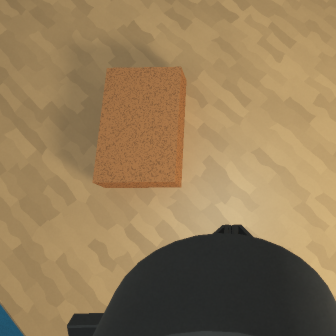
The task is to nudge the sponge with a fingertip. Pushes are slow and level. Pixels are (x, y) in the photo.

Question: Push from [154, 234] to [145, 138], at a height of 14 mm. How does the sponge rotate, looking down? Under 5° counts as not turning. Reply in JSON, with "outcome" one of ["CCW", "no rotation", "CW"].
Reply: {"outcome": "no rotation"}

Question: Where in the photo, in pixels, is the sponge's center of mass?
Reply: [143, 126]

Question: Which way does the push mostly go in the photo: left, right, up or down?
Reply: up
